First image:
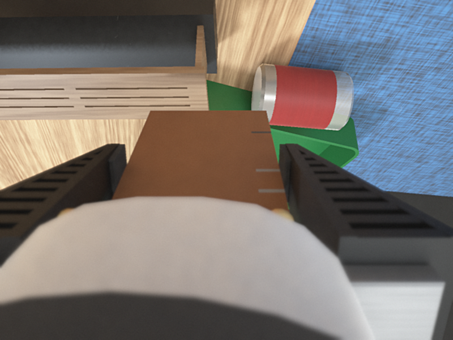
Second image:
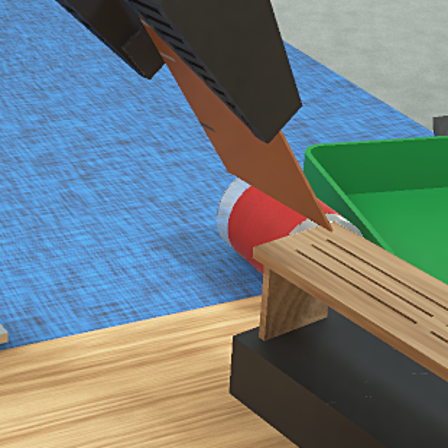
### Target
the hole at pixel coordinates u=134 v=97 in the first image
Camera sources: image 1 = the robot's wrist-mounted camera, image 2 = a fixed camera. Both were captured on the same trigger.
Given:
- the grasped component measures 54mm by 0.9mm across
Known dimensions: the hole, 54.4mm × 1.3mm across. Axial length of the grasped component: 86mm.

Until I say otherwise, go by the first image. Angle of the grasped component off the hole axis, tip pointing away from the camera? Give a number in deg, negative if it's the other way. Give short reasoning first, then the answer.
If it were straight, the grasped component would be seen about 53° from end-on
It's seen about 22° from end-on
Its tail end leans 53 - 22 = 31° towards the camera, so its tip points away from the camera
=> 31

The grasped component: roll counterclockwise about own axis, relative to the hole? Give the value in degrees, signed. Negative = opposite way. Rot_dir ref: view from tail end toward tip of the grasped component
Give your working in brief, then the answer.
Across its tip, its midline runs from [153, 111] to [263, 111]
Matched to the hole, that would run from [153, 112] to [263, 110]
So it's rolled about 1° clockwise
=> -1

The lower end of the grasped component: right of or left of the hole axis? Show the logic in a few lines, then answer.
Tip at [208, 111], hole at [134, 97]
Gap along the axis ≈ 13.7 mm
Pushed straight in, it lands at [209, 88]
Its miss has a component of 73.7 px right
Scale that way ≈ 2.06 px/mm
Offset = 73.7 / 2.06 = 35.8 mm
=> Right

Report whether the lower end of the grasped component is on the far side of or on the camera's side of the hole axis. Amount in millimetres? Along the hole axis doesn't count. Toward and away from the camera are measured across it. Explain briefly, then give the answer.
The first image: tip at [208, 111], hole at [134, 97]
The second image: tip at [278, 200], hole at [369, 278]
Let g be the gap along the axis, d the offset away from the first image's camera, and s the offset to the right in the first image
s ≈ 35.7 mm
In the first image it looks 0.3 mm out along the axis: 0.8 g + 0.6 d - 0.06 s = 0.3
In the second image it looks -32.2 mm across the axis (right is positive): 0.81 d - 0.59 s = -32.2
Solving: g = 13.4 mm, d = -13.7 mm
=> Camera's side, 13.7 mm

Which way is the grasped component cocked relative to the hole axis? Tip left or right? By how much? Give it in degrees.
Right, 5°

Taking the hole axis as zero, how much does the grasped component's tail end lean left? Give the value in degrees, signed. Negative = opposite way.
5
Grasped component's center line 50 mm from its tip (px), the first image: [203, 162]
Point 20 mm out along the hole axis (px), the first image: [129, 131]
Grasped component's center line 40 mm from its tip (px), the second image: [232, 115]
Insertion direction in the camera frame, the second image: [-0.05, 0.92, 0.39]
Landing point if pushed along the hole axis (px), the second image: [275, 237]

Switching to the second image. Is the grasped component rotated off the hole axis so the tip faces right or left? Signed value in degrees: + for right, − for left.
23

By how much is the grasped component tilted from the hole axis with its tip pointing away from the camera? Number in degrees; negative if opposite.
23

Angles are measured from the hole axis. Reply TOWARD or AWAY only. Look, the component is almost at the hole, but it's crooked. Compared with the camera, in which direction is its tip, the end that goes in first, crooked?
AWAY

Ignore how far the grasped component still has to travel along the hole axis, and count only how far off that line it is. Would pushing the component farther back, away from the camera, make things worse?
Yes

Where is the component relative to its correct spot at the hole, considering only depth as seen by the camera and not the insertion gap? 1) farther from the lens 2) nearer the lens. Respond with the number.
1
